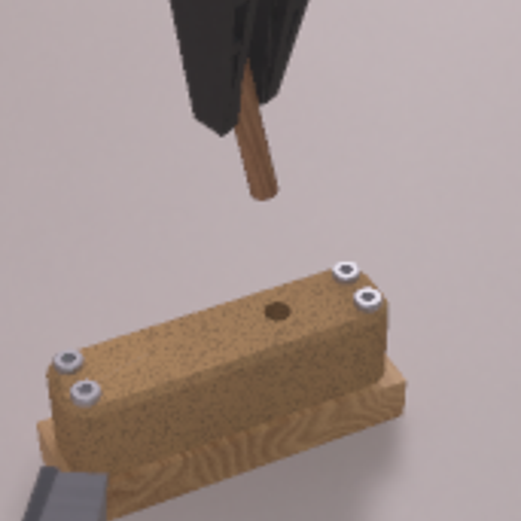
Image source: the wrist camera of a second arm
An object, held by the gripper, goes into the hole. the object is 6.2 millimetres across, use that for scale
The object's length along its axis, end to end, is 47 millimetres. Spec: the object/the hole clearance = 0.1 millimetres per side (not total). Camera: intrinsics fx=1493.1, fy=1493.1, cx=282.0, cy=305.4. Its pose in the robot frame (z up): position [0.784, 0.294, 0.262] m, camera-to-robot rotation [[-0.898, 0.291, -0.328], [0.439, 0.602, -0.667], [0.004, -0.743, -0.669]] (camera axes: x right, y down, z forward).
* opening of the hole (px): (277, 311)
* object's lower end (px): (264, 191)
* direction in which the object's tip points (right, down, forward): [0.18, 0.71, 0.68]
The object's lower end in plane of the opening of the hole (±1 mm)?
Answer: no
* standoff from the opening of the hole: 31.8 mm
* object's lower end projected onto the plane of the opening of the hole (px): (265, 301)
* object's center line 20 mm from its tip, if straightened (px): (264, 114)
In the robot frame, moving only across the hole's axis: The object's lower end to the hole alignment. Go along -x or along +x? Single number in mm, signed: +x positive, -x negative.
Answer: -1.1
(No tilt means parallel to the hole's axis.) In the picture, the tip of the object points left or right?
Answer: right
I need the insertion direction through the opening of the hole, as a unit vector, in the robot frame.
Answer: [0.00, 0.00, -1.00]
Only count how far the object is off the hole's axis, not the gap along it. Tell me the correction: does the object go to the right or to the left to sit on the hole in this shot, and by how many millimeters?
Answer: To the right, 2.8 millimeters
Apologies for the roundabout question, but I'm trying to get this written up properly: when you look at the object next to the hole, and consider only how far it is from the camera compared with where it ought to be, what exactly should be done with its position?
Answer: Move it closer to the camera
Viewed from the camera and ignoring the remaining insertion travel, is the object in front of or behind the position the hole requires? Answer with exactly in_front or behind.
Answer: behind
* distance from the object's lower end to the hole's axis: 4.3 mm
